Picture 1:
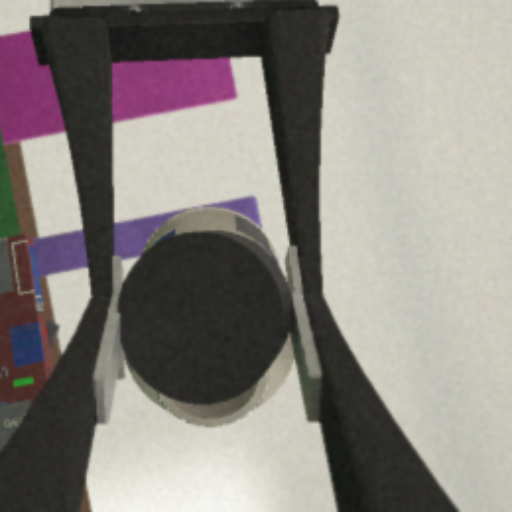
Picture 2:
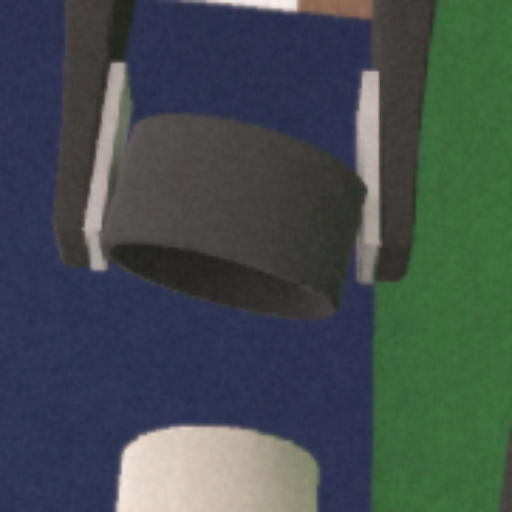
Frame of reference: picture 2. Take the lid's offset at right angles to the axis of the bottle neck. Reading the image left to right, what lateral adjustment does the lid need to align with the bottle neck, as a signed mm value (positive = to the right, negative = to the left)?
+2 mm
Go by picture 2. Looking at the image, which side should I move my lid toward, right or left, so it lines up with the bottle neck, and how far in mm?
Right, 2 mm
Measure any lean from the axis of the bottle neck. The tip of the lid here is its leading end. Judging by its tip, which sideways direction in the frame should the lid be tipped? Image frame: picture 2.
Right
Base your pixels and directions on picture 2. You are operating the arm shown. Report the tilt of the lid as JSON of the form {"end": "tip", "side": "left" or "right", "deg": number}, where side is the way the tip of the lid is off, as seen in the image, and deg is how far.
{"end": "tip", "side": "left", "deg": 10.9}
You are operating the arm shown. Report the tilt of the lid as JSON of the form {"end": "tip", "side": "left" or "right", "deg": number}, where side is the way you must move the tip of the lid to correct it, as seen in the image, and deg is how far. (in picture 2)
{"end": "tip", "side": "right", "deg": 10.9}
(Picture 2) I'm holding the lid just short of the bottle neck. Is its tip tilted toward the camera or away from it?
Away from the camera.
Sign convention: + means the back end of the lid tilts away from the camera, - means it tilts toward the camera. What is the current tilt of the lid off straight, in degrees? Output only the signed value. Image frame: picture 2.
-16.8
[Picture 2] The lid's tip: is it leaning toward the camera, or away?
away
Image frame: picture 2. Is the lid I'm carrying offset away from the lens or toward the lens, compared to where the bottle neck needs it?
It's offset toward the lens.
